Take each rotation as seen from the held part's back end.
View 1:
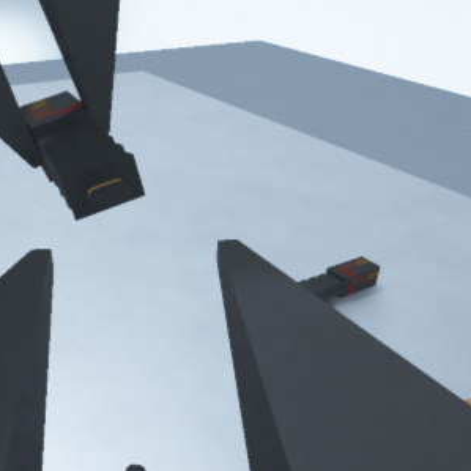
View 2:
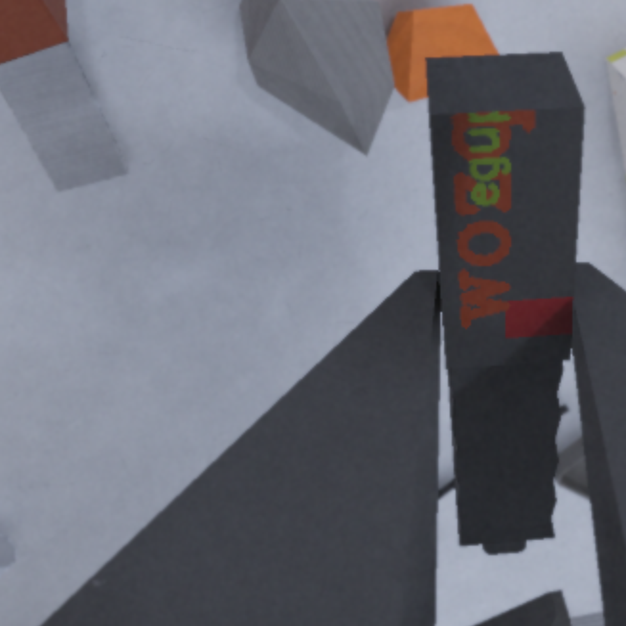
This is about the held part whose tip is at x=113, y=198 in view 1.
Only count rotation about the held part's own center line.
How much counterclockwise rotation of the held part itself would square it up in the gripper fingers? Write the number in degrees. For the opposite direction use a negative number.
-4
